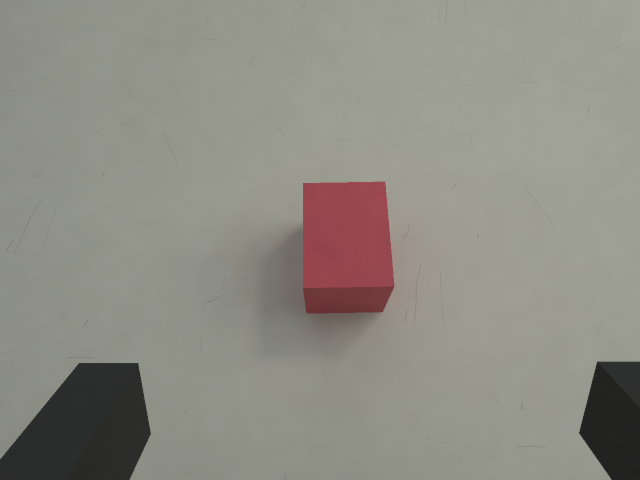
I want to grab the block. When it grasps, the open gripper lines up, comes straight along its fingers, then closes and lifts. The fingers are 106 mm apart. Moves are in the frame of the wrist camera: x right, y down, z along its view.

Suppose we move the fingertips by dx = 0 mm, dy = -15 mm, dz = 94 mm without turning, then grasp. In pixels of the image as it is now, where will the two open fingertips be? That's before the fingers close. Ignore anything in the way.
(227, 291) and (463, 290)

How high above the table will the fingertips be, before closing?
14 mm

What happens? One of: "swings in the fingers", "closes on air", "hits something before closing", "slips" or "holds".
holds
